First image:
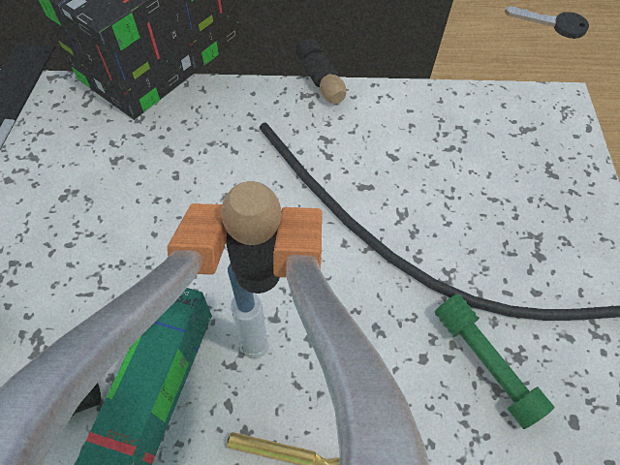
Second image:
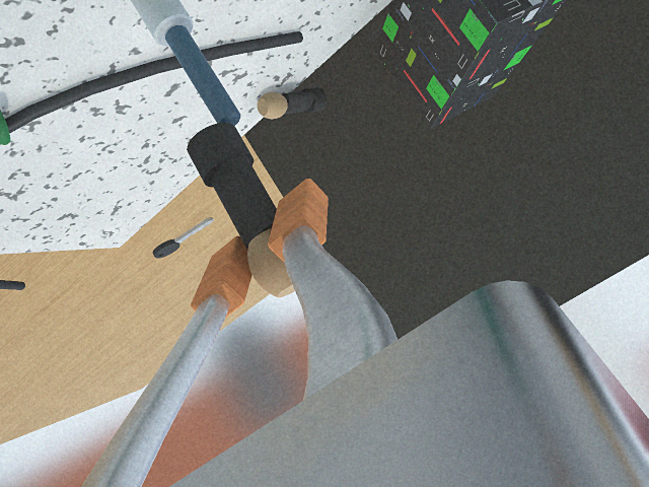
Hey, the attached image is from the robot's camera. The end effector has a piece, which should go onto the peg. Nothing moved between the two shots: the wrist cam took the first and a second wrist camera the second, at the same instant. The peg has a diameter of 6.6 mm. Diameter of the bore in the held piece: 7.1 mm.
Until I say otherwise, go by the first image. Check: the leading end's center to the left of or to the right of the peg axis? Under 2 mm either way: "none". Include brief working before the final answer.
Leading end at (258, 272), peg at (237, 268)
Gap along the axis ≈ 0.5 mm
Pushed straight on, it lands at (258, 273)
Its miss has a component of 19.5 px to the right
Scale that way ≈ 3.18 px/mm
Offset = 19.5 / 3.18 = 6.1 mm
Answer: Right

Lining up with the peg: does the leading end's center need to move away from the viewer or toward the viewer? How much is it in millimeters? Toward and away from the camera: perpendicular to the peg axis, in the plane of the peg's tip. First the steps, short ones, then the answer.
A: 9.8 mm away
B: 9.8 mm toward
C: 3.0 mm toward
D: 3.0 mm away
The first image: leading end at (258, 272), peg at (237, 268)
The second image: leading end at (211, 139), peg at (231, 122)
Let g be the gap along the axis, d the offset away from the first image's camera, and s the offset to the right in the first image
s ≈ 6.1 mm
In the first image it looks -2.8 mm out along the axis: 0.44 g + 0.9 d - 0.04 s = -2.8
In the second image it looks 0.9 mm out along the axis: 0.89 g + 0.37 d + 0.27 s = 0.9
Solving: g = 0.4 mm, d = -3.0 mm
Answer: D

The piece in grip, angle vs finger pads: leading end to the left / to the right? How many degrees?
2 deg left

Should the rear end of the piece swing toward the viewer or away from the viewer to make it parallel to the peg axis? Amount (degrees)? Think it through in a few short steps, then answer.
If it were straight, the piece would be seen about 25° from end-on
It's seen about 23° from end-on
Its rear end leans 25 - 23 = 2° toward the viewer, so its leading end points away from the viewer
Answer: 2 deg away
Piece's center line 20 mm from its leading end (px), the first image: (255, 245)
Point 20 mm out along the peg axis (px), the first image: (230, 238)
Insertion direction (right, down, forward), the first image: [-0.02, 0.49, 0.87]
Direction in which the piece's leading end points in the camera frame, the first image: [-0.05, 0.46, 0.89]
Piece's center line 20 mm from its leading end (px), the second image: (246, 201)
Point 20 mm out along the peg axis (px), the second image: (269, 184)
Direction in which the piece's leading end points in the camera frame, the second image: [-0.49, -0.84, 0.23]
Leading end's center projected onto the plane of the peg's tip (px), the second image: (210, 138)

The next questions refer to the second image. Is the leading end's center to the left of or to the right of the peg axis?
Left

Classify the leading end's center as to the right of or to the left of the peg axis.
Left
